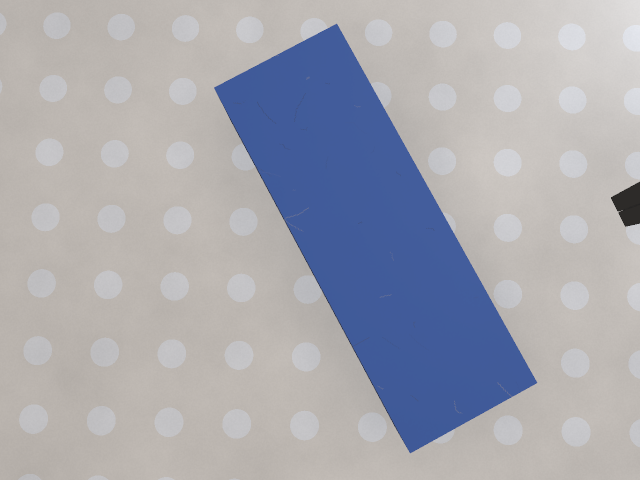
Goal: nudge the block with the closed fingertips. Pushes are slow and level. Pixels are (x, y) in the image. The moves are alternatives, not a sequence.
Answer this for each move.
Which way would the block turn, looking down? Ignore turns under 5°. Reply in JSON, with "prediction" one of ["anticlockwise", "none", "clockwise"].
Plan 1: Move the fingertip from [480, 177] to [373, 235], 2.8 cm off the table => {"prediction": "none"}
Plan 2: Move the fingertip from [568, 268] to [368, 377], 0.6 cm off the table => {"prediction": "clockwise"}
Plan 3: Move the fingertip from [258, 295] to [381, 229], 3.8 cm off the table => {"prediction": "none"}
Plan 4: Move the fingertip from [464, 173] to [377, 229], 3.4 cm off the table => {"prediction": "none"}
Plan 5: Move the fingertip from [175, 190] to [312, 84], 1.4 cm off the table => {"prediction": "clockwise"}
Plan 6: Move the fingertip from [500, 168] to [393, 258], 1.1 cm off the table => {"prediction": "clockwise"}
